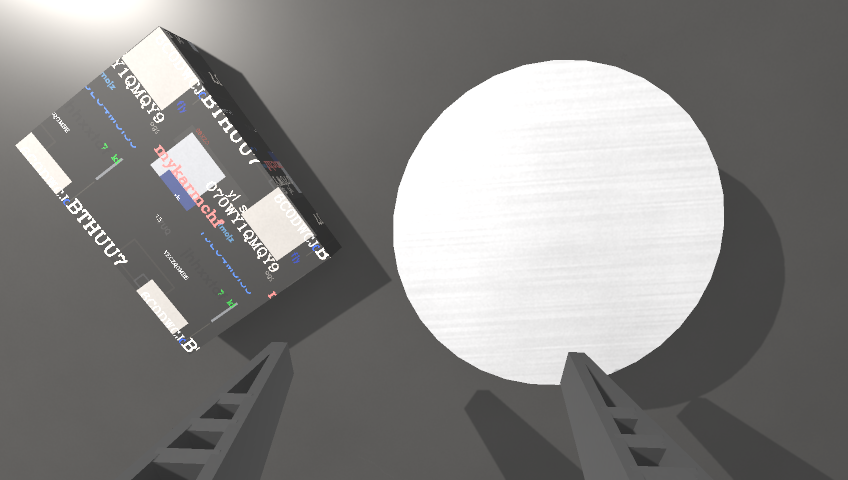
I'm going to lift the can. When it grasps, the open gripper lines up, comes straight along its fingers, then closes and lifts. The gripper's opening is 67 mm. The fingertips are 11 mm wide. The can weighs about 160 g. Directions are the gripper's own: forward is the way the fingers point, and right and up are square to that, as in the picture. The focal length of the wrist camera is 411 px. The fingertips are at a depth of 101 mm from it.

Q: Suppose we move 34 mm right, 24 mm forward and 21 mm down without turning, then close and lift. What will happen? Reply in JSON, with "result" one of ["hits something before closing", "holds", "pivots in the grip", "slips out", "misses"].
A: {"result": "slips out"}

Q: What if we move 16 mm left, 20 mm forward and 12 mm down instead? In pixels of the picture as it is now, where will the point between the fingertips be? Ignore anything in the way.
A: (373, 339)

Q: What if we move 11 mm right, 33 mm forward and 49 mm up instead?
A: (478, 127)

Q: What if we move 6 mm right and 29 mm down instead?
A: (446, 438)

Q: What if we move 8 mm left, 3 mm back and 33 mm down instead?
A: (396, 453)

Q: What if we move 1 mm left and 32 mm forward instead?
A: (426, 284)

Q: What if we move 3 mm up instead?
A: (427, 355)

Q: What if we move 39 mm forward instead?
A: (429, 272)
